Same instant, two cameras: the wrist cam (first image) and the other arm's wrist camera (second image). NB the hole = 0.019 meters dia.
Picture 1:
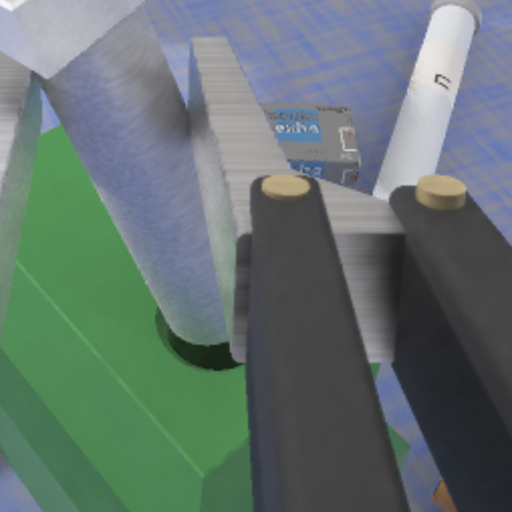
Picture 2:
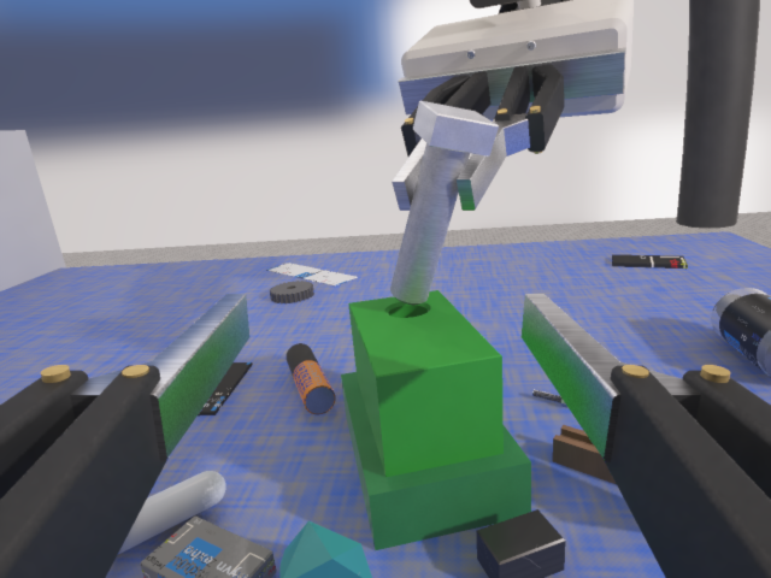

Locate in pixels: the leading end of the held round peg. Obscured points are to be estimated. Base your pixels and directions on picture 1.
(216, 306)

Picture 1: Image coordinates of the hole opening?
(214, 320)

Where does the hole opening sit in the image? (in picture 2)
(407, 308)

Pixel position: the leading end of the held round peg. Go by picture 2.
(408, 296)

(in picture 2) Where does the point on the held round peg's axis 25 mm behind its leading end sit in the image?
(420, 250)

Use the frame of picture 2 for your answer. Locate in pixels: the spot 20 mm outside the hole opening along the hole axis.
(404, 269)

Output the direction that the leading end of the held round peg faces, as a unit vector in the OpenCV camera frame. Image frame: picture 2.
[-0.21, 0.86, 0.47]

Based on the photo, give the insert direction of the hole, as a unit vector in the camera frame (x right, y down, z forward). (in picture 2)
[0.08, 0.94, 0.32]

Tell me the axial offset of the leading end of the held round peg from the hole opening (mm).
6

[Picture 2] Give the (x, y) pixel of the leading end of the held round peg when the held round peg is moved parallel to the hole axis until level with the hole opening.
(408, 308)

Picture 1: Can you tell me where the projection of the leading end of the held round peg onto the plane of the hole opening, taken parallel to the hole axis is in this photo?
(214, 325)

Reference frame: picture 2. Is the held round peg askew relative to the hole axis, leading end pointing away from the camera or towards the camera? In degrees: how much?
10° away

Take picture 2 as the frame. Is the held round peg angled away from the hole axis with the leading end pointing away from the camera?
yes

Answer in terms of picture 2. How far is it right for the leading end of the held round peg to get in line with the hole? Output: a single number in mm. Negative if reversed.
-1

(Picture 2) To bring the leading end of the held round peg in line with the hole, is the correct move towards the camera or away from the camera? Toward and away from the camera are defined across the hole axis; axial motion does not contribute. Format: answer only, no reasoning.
towards

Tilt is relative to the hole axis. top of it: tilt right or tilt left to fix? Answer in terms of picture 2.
left

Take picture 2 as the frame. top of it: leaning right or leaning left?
right
